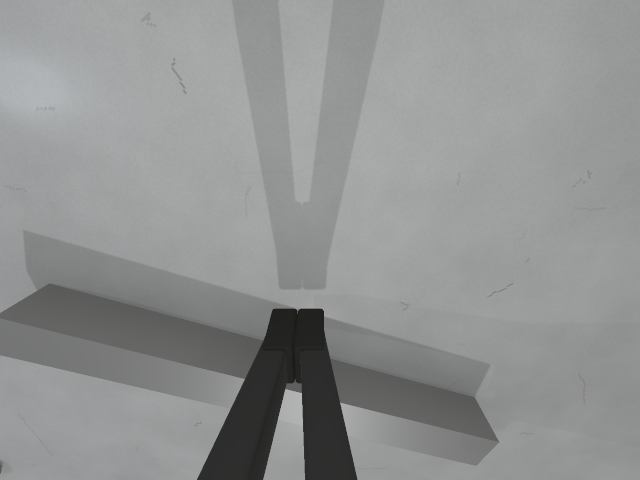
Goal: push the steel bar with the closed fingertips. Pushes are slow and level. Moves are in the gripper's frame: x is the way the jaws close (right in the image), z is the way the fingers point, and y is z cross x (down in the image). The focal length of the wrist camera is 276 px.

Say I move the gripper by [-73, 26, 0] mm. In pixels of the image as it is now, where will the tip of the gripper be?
[138, 371]

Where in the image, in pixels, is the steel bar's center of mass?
[274, 379]

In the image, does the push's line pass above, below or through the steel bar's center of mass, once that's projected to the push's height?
Above it

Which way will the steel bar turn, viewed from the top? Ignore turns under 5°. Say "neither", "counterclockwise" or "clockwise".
counterclockwise

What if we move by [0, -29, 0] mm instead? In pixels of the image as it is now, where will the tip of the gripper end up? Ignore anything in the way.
[295, 262]

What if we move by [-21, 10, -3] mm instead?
[247, 349]
